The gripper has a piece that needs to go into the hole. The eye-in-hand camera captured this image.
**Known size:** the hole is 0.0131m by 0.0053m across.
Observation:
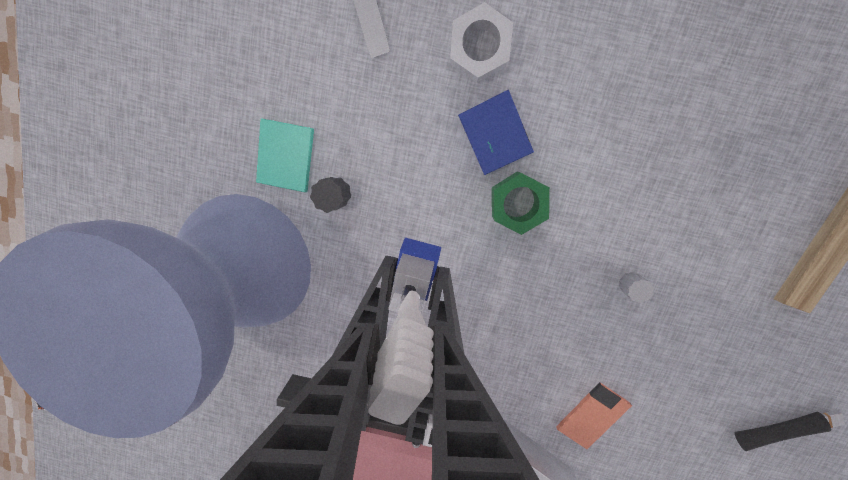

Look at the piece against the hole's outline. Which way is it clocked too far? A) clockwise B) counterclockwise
A

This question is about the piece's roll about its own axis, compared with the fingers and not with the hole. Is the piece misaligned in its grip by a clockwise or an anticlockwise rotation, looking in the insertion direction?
Clockwise

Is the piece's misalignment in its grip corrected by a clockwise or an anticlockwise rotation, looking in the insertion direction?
Anticlockwise

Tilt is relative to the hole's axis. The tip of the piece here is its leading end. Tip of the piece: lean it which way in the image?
Right

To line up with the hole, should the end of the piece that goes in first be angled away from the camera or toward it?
toward

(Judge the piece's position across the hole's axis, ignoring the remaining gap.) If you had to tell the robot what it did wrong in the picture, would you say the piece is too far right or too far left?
I'd say it's too far right.

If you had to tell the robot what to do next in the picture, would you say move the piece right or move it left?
I'd say move it left.

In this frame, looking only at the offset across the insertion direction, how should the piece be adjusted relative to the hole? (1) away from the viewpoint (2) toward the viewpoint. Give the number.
1
